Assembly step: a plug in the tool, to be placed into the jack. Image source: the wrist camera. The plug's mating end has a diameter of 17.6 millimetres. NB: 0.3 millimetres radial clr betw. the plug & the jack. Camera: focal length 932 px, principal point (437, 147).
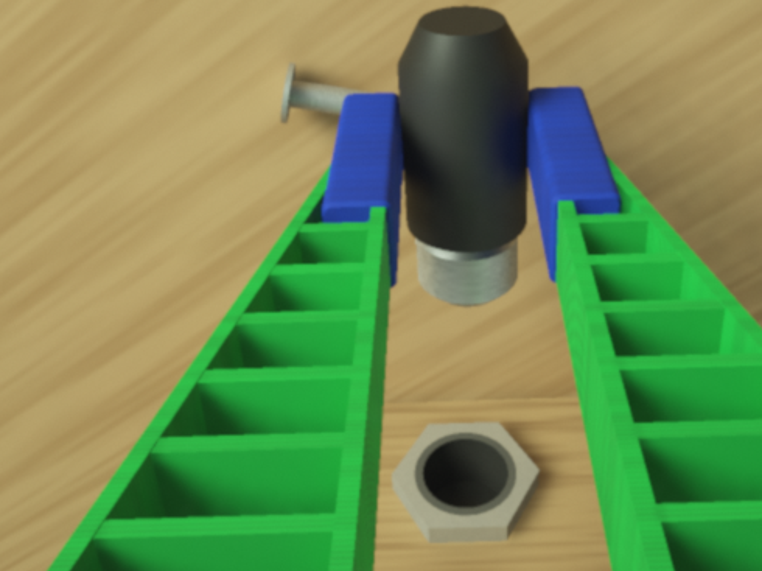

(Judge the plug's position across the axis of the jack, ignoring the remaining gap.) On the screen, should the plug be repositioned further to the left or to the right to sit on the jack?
It should be repositioned further to the left.
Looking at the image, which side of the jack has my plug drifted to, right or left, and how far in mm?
Right, 1.4 mm
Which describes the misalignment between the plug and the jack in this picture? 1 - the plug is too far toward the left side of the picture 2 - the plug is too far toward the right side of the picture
2
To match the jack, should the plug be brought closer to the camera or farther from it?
Farther
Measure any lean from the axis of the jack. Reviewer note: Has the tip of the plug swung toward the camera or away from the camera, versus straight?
The tip has swung 3.2° toward the camera.
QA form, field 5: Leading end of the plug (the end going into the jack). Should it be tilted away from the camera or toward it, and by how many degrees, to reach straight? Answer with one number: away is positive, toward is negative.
3.2°
